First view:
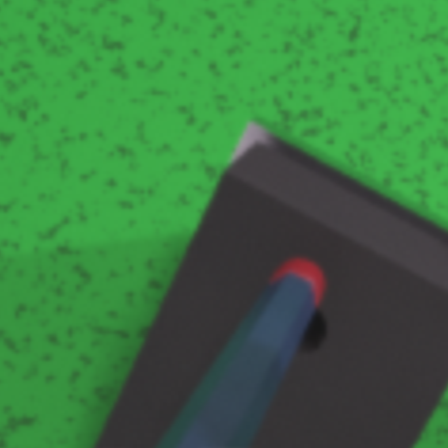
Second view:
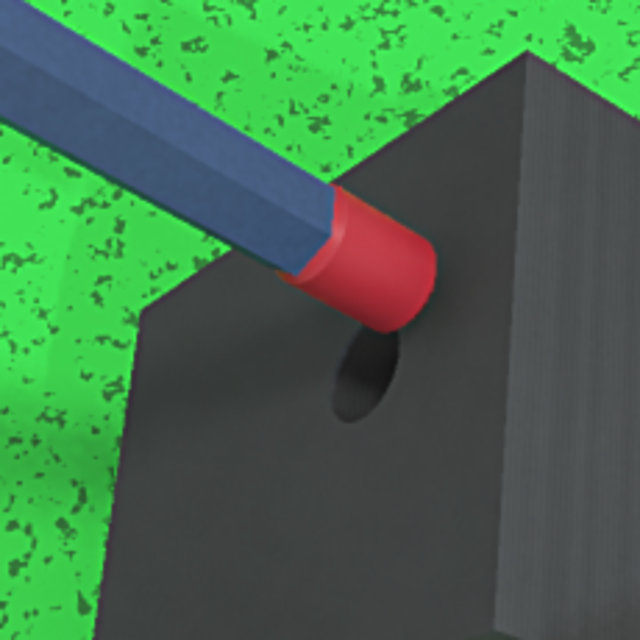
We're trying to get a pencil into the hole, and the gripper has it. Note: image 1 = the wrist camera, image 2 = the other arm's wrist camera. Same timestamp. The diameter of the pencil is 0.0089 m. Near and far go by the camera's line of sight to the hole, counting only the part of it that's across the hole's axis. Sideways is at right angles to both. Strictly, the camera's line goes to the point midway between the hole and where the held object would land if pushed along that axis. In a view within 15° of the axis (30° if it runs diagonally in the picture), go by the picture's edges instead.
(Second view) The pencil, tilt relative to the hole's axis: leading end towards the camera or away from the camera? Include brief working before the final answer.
Leading end at (406, 288)
30 mm back along its center line: (125, 127)
If it were straight, that would be at (100, 138)
The difference has a component of 16.0 px towards the camera
At about 4.85 px/mm, that's 16.0 / 4.85 = 3.3 mm
Its tail end leans asin(3.3 / 30) = 6° that way, so its leading end points away from the camera
=> Away

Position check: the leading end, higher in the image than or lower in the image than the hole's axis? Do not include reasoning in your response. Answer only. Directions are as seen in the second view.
Higher

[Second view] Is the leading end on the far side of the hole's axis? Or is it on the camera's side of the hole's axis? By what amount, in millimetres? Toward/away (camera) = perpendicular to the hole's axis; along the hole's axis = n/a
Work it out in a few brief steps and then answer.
The second view: leading end at (406, 288), hole at (364, 369)
The first view: leading end at (300, 282), hole at (299, 327)
Let g be the gap along the axis, d the offset away from the second view's camera, and s the offset downward in the second view
s ≈ -8.0 mm
In the second view it looks -0.6 mm out along the axis: 0.86 g + 0.51 d + 0.02 s = -0.6
In the first view it looks -7.1 mm out along the axis: 0.37 g + 0.79 d + 0.49 s = -7.1
Solving: g = 2.6 mm, d = -5.2 mm
=> 5.2 mm to the camera's side

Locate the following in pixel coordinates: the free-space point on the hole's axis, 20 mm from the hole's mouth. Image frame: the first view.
(277, 364)

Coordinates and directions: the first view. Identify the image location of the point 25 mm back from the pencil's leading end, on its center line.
(282, 312)

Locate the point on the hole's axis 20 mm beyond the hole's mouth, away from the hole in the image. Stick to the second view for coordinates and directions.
(174, 284)

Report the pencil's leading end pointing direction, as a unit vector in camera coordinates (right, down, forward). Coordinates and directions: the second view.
[0.67, 0.28, 0.69]

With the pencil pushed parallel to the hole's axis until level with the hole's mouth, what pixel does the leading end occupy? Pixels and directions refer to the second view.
(430, 300)

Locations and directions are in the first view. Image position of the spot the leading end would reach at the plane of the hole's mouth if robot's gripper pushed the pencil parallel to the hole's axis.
(302, 278)

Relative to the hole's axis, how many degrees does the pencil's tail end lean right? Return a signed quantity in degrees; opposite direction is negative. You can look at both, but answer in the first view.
5
